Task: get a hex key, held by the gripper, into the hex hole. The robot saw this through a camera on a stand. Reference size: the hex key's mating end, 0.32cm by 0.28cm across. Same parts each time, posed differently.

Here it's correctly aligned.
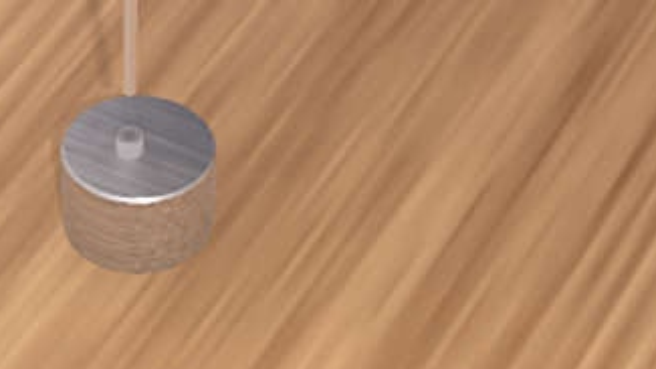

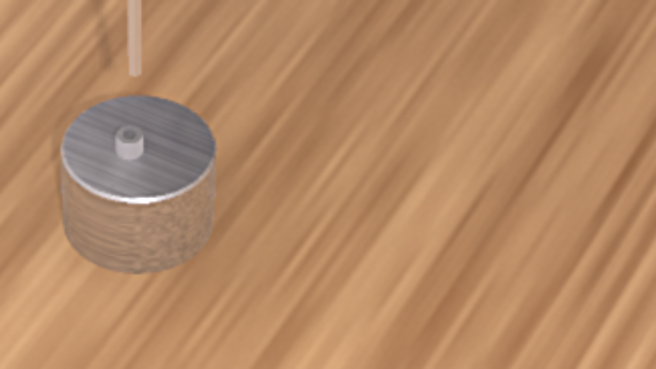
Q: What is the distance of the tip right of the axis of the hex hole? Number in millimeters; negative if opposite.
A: 1.1

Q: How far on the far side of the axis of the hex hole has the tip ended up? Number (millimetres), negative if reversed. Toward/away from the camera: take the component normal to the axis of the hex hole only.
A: -0.9
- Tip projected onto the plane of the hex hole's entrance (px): x=134, y=137

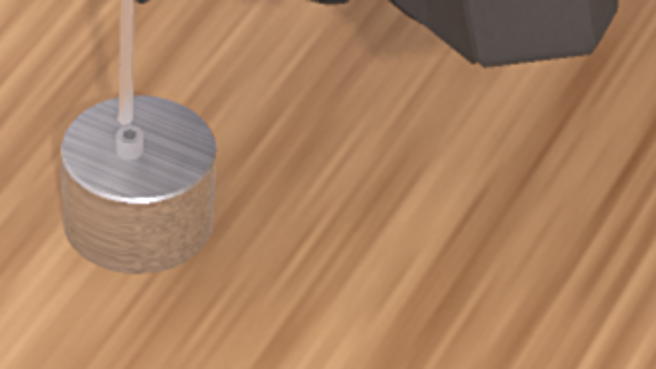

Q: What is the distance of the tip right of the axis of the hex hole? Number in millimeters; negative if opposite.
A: -0.9

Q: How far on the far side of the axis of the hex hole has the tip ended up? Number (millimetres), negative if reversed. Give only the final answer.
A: 1.0
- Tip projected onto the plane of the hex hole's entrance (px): x=125, y=131

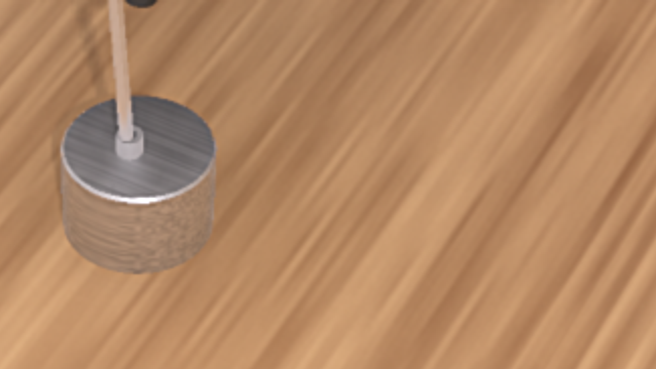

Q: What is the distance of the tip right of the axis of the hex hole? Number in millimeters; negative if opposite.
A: -0.7

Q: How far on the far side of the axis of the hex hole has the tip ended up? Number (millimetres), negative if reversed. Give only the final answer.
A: -1.3
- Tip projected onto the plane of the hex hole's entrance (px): x=126, y=138

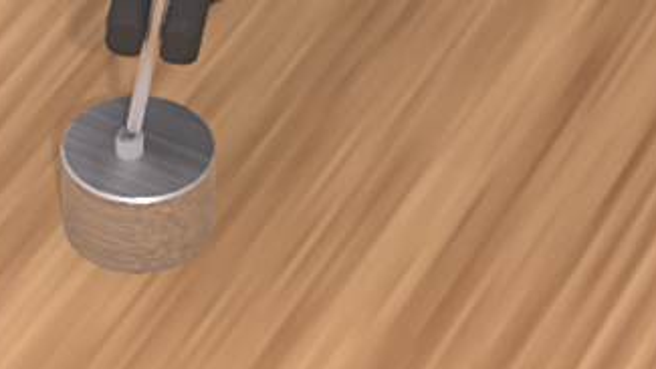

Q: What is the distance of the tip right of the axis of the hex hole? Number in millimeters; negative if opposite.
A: 0.9

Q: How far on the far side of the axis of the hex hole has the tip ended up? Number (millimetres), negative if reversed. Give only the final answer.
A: 1.2
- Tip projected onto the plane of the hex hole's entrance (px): x=133, y=130

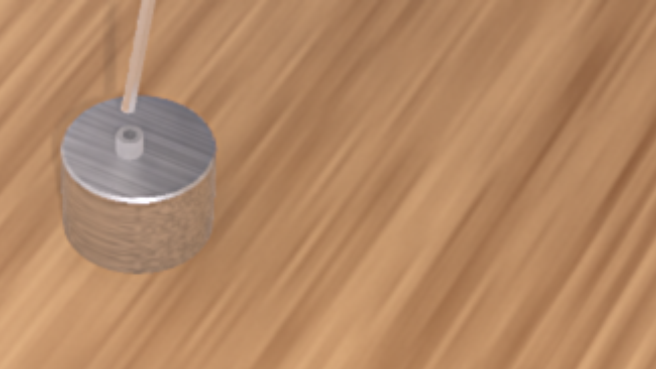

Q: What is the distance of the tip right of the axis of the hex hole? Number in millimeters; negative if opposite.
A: -0.5

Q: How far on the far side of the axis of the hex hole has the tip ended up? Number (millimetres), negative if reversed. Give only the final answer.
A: 2.6
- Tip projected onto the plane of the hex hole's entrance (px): x=127, y=126

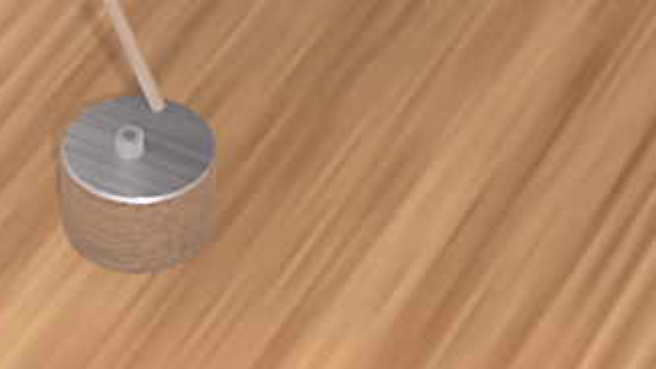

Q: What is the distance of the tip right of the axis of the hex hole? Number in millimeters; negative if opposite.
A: 6.6

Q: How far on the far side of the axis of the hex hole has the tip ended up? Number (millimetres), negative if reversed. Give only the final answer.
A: 6.7
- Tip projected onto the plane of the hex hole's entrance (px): x=159, y=114

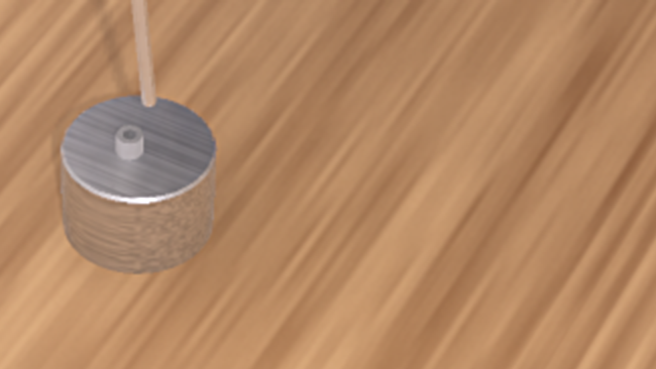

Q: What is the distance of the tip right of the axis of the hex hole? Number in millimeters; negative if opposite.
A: 4.3

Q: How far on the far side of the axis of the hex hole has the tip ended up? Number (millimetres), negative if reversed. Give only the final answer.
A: -2.5
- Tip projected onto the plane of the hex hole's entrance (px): x=148, y=142
